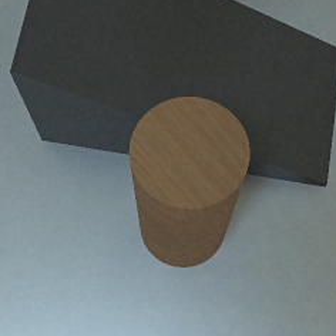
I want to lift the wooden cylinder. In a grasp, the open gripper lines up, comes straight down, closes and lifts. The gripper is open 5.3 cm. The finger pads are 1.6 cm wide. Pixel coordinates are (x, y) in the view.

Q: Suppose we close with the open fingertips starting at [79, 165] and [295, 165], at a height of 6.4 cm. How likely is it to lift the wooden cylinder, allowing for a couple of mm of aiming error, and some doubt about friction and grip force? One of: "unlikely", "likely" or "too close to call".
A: too close to call
